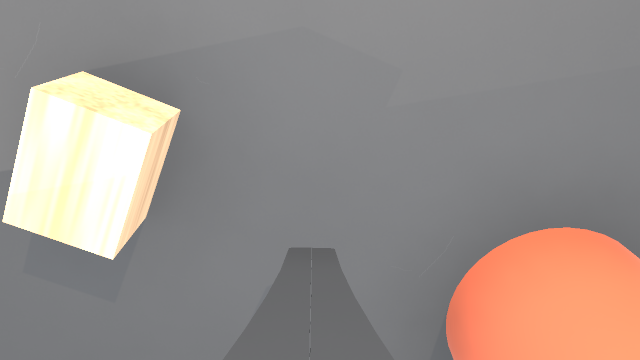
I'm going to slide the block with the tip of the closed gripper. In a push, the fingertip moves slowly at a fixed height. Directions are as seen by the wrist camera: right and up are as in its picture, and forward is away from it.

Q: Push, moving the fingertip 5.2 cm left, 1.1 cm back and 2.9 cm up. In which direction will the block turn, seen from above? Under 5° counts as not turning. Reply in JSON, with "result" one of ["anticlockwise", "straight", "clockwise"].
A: {"result": "anticlockwise"}

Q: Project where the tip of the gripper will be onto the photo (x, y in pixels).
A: (130, 158)

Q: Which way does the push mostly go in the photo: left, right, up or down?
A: left
